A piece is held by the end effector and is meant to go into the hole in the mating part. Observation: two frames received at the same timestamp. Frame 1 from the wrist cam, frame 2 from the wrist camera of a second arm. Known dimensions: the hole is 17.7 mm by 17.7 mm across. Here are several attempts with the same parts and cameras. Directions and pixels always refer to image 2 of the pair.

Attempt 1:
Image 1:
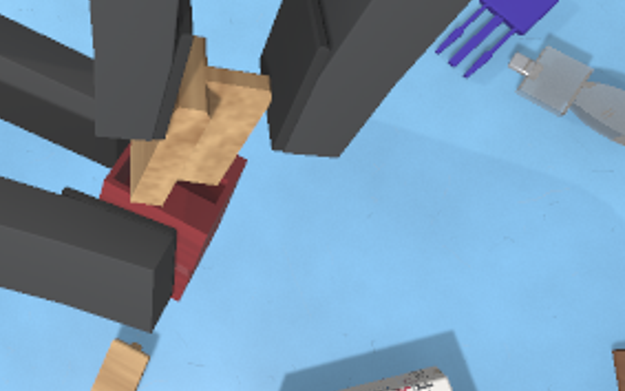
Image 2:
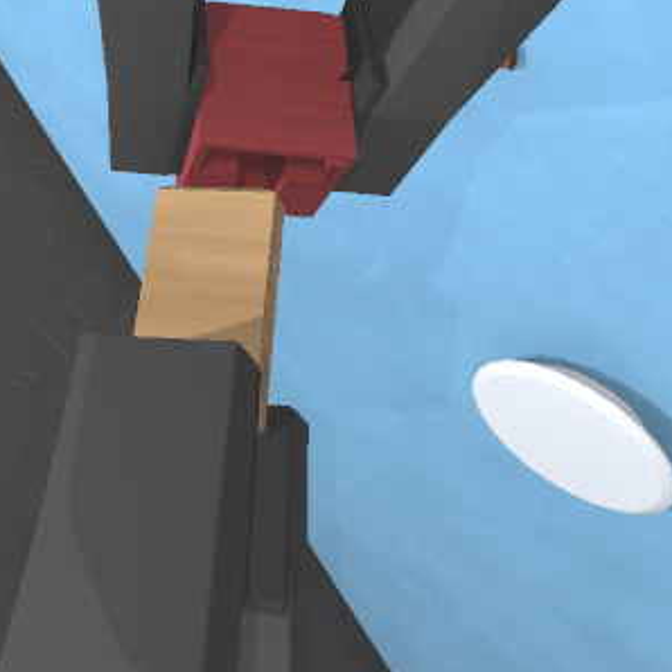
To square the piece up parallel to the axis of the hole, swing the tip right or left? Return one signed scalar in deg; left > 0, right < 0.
7

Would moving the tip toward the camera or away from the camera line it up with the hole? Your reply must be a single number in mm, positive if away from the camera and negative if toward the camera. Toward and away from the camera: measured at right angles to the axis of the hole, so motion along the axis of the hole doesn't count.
1.1

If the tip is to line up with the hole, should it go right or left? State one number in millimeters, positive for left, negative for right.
-3.9

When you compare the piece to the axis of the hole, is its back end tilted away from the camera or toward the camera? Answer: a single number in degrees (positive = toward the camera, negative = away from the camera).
-5
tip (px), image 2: (231, 206)
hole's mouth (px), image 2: (259, 183)
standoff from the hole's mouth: 3.8 mm

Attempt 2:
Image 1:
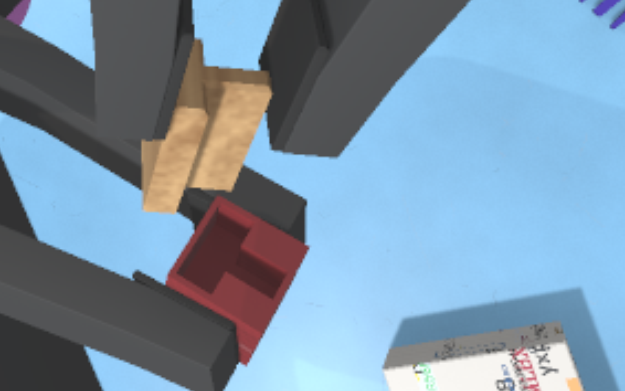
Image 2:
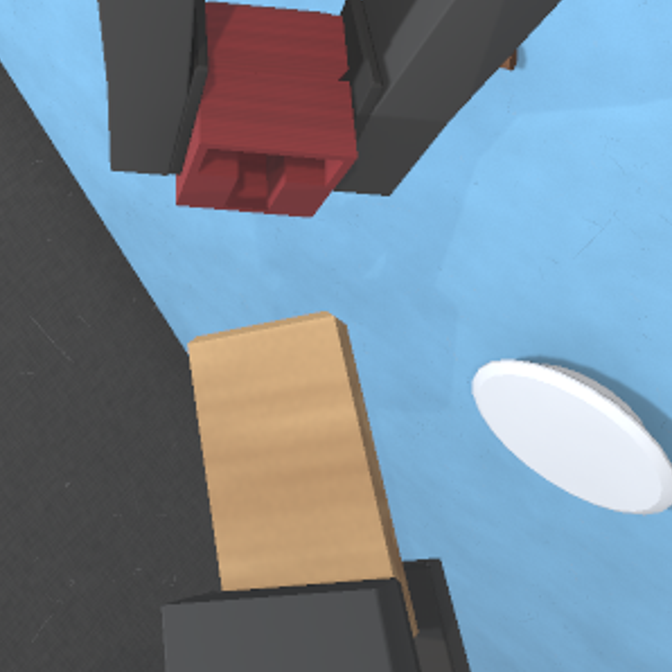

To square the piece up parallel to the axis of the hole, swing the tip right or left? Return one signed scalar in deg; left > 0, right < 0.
-9

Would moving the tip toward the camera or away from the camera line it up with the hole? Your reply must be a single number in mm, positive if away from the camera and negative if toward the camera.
12.8

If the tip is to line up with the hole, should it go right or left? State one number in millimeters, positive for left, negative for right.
1.5

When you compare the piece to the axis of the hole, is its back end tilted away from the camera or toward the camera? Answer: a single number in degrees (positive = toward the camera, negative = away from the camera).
-5
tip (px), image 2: (278, 333)
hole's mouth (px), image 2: (259, 183)
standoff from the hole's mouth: 23.8 mm

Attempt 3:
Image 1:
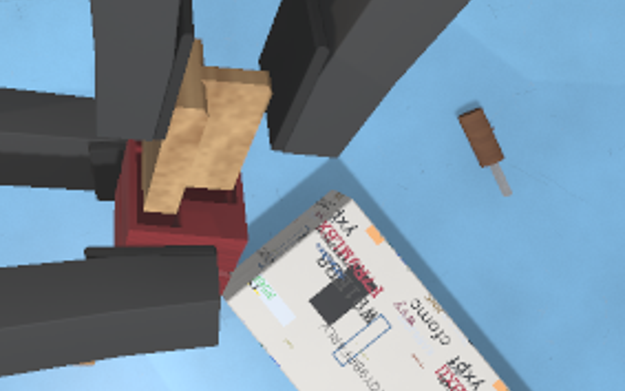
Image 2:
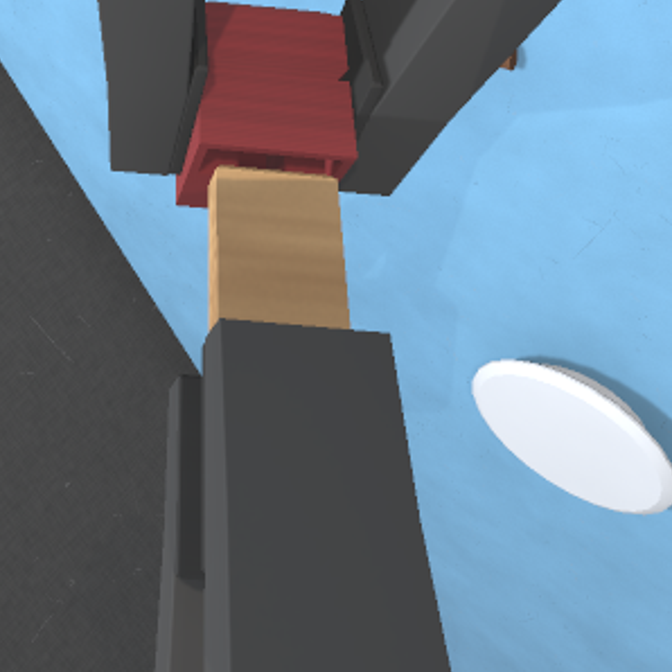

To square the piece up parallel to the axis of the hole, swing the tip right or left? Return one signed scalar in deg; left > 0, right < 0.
0

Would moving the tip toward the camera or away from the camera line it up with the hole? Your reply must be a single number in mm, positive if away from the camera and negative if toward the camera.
0.2

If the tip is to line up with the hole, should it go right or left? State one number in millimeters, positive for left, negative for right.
0.3

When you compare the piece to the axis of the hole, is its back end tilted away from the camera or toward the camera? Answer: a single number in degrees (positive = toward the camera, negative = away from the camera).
0
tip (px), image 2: (262, 192)
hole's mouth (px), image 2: (259, 183)
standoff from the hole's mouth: 1.5 mm

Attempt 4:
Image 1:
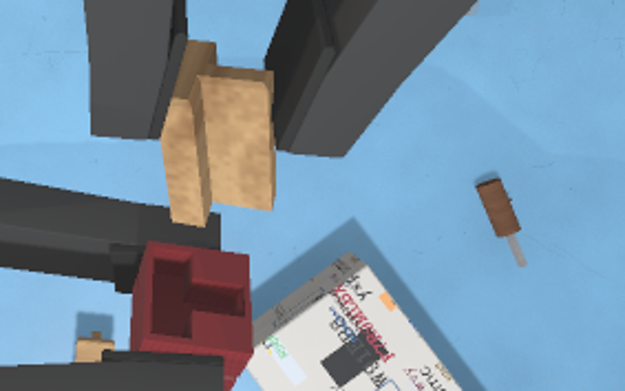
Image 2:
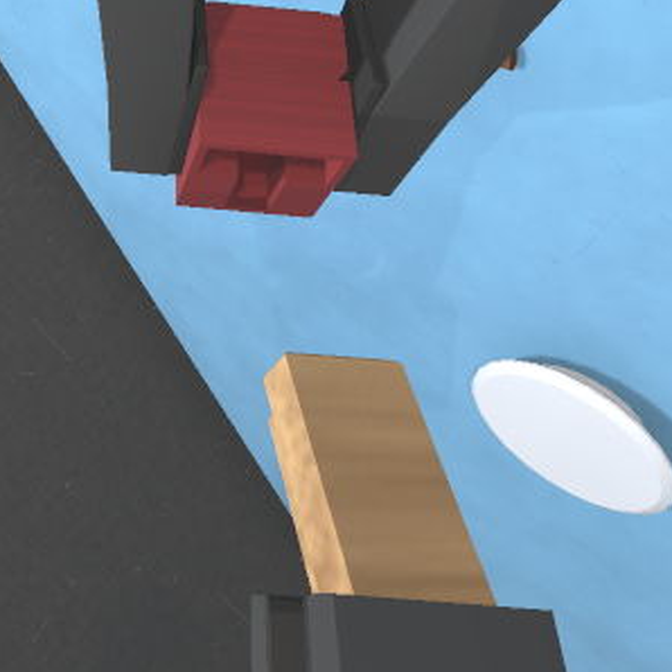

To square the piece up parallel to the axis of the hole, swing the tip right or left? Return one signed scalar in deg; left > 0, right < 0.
-12

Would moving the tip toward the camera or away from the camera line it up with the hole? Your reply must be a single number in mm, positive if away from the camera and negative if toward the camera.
-1.3

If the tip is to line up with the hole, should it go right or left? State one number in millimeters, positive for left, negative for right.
5.1

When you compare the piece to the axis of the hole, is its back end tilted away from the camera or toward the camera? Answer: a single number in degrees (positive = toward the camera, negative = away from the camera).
13
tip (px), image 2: (310, 385)
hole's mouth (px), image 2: (259, 183)
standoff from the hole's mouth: 26.0 mm
